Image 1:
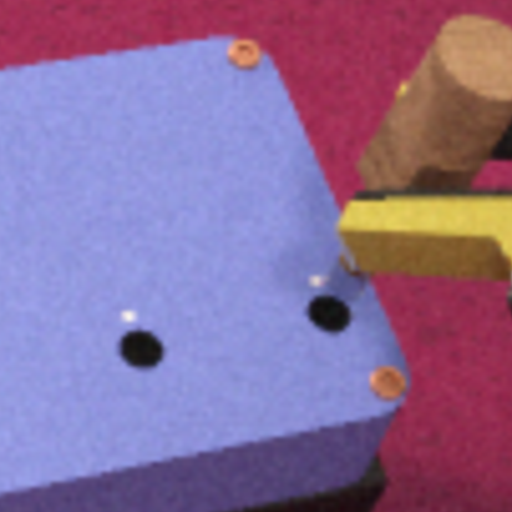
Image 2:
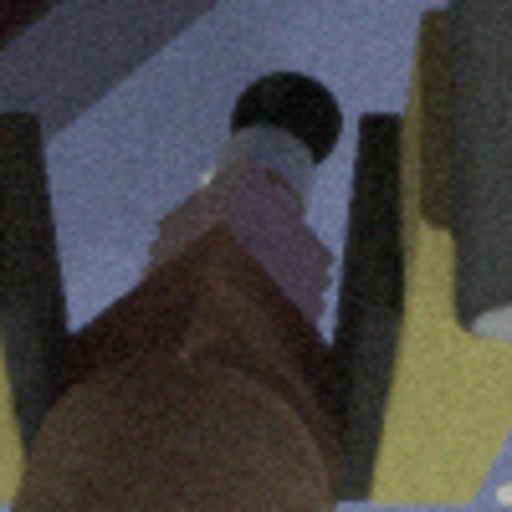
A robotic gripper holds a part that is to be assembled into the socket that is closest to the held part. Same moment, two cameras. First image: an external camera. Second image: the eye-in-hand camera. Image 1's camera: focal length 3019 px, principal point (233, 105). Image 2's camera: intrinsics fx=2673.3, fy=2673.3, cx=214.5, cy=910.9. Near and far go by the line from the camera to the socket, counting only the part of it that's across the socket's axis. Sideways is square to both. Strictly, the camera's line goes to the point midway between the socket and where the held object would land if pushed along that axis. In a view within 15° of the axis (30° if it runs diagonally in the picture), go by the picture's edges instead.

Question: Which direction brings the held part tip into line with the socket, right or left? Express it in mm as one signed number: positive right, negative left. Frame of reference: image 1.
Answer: 0.0
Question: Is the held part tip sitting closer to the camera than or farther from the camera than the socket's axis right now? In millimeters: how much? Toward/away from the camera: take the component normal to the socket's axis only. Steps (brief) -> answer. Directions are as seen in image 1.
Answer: Image 1: leading end at (342, 286), socket at (329, 313)
Image 2: leading end at (265, 171), socket at (286, 123)
Let g be the gap along the axis, d the offset away from image 1's camera, and s the offset to the right in image 1
s ≈ 0.0 mm
In image 1 it looks 5.4 mm out along the axis: 0.59 g + 0.81 d = 5.4
In image 2 it looks -1.4 mm across the axis (right is positive): -1.0 d + 0.01 s = -1.4
Solving: g = 7.2 mm, d = 1.4 mm
Answer: Farther, 1.4 mm
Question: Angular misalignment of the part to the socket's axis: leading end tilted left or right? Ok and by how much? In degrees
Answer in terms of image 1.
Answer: Left, 5°
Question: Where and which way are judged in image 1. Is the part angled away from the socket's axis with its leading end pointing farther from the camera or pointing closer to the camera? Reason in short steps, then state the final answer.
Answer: If it were straight, the part would be seen about 37° from end-on
It's seen about 42° from end-on
Its back end leans 42 - 37 = 5° farther from the camera, so its leading end points closer to the camera
Answer: Closer
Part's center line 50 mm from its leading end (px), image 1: (451, 114)
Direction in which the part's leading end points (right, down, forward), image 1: [-0.33, 0.62, 0.71]
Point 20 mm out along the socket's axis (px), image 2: (282, 264)
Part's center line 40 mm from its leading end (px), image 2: (191, 445)
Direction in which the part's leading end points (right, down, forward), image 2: [0.12, -0.62, 0.77]
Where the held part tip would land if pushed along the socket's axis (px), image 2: (267, 122)
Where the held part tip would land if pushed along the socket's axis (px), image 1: (332, 308)
